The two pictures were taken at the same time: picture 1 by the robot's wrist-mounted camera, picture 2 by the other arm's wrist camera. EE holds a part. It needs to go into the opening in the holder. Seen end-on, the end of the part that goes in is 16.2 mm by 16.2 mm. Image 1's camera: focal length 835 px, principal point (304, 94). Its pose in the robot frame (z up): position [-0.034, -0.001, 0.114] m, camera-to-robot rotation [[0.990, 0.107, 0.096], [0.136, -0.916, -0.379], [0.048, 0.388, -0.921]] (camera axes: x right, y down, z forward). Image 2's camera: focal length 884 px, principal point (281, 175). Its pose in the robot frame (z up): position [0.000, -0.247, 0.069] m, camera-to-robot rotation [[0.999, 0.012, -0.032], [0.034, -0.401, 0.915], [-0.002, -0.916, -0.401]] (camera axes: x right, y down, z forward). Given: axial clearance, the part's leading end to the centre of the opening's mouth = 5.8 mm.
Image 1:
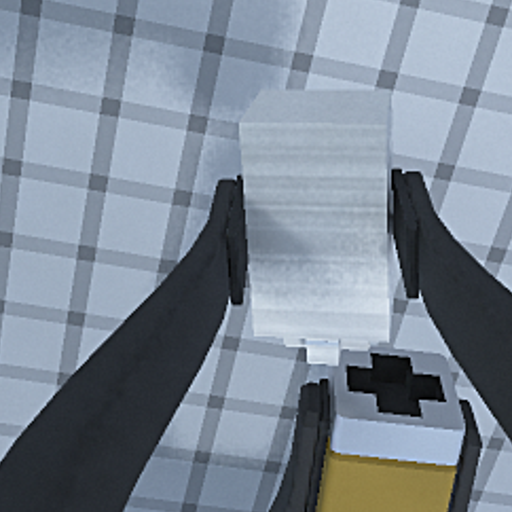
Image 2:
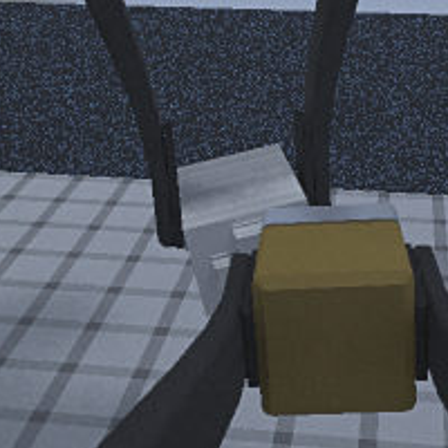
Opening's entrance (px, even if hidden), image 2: (331, 267)

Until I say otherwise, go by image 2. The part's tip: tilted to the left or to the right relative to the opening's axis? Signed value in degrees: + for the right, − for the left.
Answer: +10

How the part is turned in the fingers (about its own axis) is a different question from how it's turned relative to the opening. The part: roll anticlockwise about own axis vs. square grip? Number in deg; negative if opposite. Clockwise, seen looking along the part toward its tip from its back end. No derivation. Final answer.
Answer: -8

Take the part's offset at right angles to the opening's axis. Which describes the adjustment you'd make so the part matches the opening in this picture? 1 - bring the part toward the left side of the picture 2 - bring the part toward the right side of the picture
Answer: 2

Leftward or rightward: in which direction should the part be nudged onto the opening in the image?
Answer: Rightward
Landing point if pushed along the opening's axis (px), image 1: (324, 366)
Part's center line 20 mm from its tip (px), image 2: (248, 233)
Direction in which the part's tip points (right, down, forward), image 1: [0.04, 0.96, 0.29]
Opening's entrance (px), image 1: (395, 383)
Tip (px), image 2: (259, 272)
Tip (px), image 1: (328, 340)

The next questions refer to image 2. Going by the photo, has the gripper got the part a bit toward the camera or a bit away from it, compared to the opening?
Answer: A bit away from the camera, 4.3 mm.

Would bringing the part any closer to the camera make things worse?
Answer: No
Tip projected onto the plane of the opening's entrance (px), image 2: (258, 285)
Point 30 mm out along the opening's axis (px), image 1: (421, 240)

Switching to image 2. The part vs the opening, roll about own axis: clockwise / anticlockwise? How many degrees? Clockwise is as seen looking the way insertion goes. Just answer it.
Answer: 8° clockwise

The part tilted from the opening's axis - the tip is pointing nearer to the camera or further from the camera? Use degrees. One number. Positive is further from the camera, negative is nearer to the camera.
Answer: -1
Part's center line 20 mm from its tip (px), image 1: (324, 245)

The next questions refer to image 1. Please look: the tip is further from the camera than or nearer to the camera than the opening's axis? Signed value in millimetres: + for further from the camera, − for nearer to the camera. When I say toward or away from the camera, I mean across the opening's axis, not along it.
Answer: +0.7
